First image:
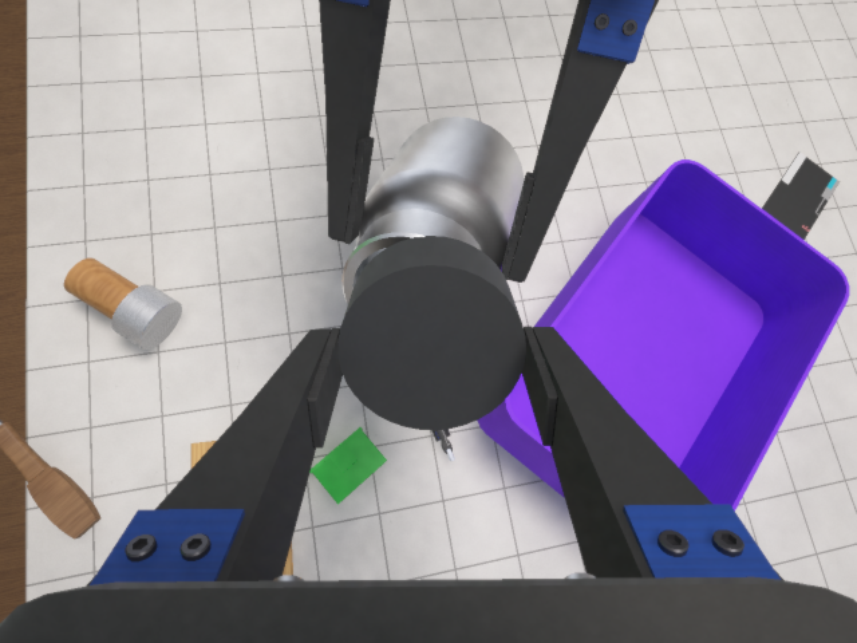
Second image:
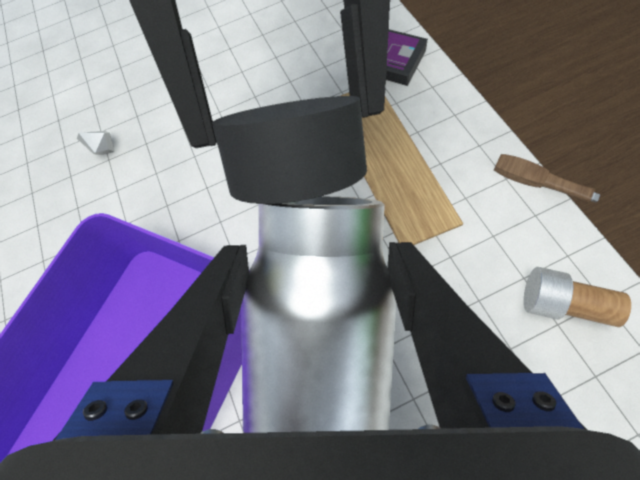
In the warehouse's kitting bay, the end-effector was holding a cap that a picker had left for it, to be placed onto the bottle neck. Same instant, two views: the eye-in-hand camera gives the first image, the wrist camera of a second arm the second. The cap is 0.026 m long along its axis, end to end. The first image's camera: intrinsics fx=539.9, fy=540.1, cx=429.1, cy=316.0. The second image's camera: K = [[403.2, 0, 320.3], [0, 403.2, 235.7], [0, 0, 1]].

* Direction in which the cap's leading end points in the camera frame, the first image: [0.00, -0.43, 0.90]
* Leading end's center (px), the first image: x=431, y=314
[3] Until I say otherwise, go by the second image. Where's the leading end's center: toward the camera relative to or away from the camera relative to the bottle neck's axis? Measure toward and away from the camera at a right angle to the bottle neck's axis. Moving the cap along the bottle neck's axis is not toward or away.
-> Toward
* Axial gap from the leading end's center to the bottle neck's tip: 8.0 mm
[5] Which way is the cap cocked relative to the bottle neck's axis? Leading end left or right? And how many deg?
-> Right, 10°
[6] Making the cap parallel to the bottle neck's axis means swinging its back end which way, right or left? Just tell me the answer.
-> Right
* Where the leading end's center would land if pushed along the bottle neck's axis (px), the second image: x=298, y=200
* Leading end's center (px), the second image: x=298, y=179
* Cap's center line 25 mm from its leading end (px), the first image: x=431, y=351
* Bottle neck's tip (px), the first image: x=409, y=297
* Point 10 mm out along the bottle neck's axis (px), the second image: x=322, y=174
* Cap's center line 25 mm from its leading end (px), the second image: x=286, y=112
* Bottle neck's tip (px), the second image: x=321, y=200
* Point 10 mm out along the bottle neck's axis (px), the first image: x=402, y=315
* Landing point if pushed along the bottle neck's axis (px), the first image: x=436, y=300
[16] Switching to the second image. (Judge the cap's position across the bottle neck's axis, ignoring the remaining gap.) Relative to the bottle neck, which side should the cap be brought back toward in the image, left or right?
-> Right
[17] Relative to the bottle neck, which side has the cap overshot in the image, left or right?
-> Left
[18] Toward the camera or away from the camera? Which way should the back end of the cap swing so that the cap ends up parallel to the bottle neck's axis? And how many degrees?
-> Away, 14°
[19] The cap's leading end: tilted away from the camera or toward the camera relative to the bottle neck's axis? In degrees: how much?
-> Away, 14°
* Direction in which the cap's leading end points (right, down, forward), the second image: [0.15, 0.90, 0.40]
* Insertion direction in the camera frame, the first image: [0.21, -0.60, 0.77]
